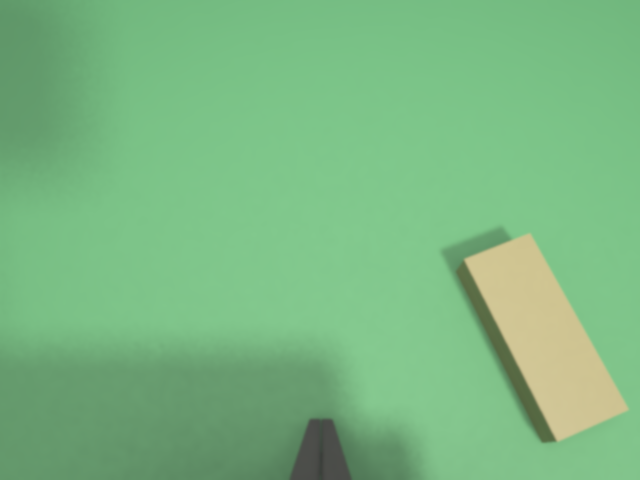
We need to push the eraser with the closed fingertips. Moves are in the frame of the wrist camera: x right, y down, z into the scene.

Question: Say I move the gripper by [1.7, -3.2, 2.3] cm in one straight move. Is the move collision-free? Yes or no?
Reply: No

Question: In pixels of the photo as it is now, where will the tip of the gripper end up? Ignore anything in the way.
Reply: [379, 292]

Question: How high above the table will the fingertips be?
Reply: -0.6 cm

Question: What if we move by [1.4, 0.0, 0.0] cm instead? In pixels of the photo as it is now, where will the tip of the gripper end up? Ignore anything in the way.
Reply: [376, 426]
